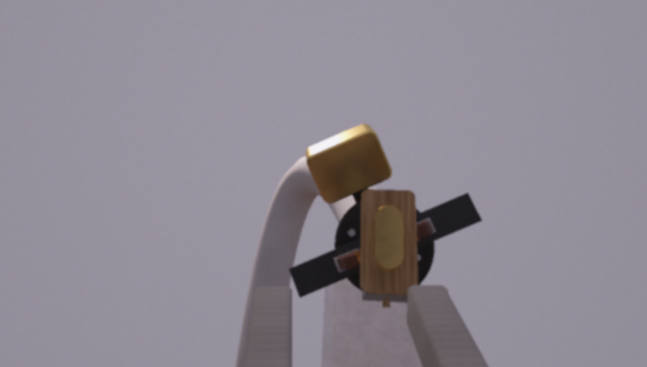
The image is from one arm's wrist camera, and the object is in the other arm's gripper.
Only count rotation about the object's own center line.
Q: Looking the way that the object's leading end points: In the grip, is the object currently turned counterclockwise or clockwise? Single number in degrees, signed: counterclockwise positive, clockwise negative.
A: 24
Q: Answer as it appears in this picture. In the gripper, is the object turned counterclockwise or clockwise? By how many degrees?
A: 24° clockwise
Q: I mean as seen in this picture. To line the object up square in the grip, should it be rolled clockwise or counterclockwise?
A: Counterclockwise
